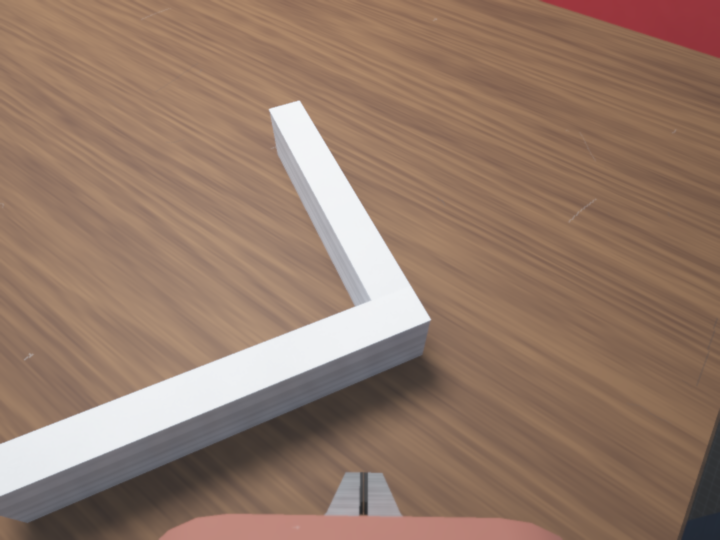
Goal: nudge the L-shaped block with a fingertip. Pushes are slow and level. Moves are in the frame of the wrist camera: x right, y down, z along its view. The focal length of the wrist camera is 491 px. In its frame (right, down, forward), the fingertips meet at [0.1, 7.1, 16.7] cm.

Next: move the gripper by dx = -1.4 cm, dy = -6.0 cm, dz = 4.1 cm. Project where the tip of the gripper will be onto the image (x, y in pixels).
[329, 295]

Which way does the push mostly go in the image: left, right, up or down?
up

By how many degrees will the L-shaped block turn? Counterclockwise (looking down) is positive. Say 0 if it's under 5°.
10

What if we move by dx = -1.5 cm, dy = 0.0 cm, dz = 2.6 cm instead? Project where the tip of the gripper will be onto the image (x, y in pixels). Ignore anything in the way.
[326, 450]

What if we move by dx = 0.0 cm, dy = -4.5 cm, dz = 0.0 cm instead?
[363, 346]

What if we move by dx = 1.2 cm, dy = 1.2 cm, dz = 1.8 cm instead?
[396, 489]

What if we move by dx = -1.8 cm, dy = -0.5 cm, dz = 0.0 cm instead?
[310, 463]
